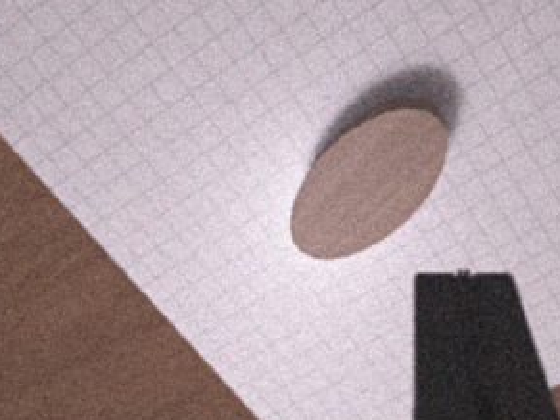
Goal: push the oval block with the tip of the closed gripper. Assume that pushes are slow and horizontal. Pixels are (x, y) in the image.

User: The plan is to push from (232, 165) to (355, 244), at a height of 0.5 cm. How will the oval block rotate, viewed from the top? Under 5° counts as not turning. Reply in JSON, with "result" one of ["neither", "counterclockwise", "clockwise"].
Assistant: {"result": "counterclockwise"}
